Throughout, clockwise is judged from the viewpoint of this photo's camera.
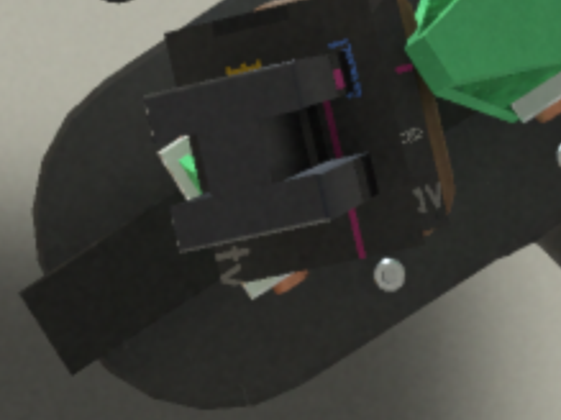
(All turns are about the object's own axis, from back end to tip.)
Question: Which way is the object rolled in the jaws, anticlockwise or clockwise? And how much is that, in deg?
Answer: 20.3° clockwise
